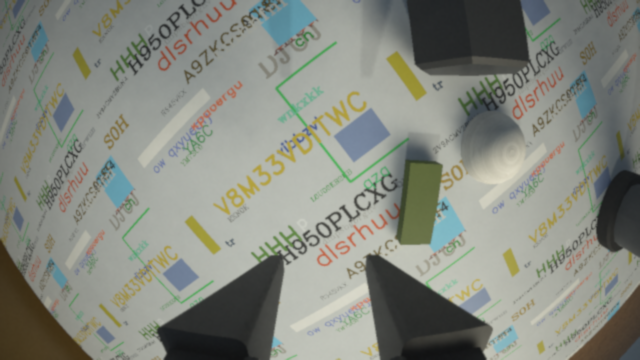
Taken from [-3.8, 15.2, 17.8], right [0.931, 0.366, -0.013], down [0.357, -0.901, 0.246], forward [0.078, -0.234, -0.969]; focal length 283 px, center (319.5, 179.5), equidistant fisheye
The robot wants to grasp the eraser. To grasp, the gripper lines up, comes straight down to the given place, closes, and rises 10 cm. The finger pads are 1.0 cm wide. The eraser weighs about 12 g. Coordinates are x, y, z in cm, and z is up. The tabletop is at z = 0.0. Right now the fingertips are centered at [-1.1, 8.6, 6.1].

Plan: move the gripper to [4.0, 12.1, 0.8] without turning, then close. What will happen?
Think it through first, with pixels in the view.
Open fingertips: [389, 201] and [443, 200]
Their height above the table: 0.8 cm
Way in: clear.
The fingers overlap it by 0.5 cm from their tips.
Width at the pads: 2.2 cm
Once gripped, the pads press on it head-on.
Weight: about 12 g
Center of mass: [418, 203], 0.2 cm horizontally from the middle of where it's gripped
The pads can hold that.
Answer: It's held firmly, and lifts cleanly.

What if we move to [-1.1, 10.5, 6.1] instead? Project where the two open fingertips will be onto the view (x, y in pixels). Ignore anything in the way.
[297, 230] and [382, 229]

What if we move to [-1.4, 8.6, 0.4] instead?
[291, 217] and [349, 217]

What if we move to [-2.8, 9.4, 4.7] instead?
[261, 226] and [338, 226]

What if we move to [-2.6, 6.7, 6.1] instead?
[245, 282] and [322, 284]

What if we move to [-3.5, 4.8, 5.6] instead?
[225, 295] and [294, 299]
